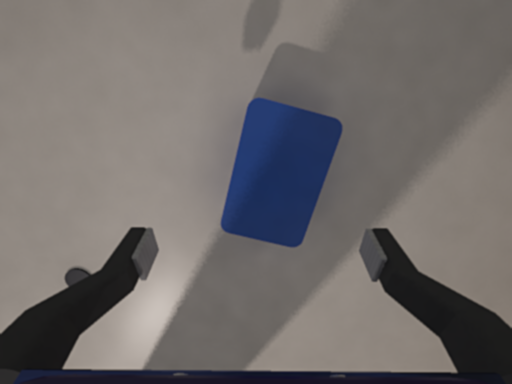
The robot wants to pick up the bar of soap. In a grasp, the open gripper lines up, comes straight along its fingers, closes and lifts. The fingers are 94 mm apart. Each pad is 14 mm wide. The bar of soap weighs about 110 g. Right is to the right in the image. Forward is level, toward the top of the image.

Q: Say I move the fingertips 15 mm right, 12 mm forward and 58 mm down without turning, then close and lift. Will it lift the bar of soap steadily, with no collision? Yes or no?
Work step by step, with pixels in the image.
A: Open fingertips: (210, 178) and (353, 178)
Their height above the table: 22 mm
Way in: clear.
The fingers overlap it by 7 mm from their tips.
Width at the pads: 63 mm
Once gripped, the pads press on it about 15° from head-on.
Weight: about 110 g
Center of mass: (276, 174)
The pads can hold that.
Answer: Yes
